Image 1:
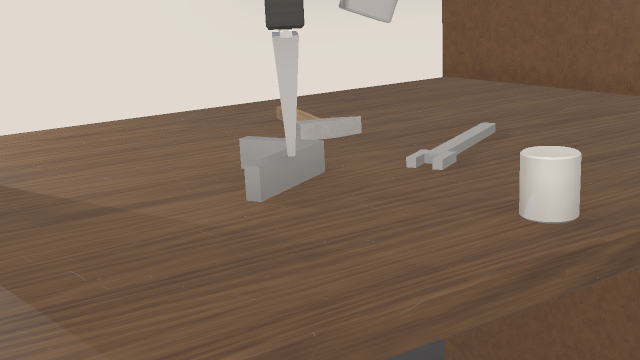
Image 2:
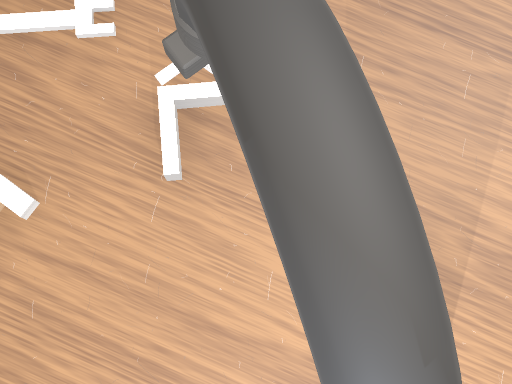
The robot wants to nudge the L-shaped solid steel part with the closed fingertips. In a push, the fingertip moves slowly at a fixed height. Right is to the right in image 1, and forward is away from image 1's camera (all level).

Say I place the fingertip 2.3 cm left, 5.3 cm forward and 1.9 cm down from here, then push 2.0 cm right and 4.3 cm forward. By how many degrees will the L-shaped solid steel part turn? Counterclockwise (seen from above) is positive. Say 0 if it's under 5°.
-16
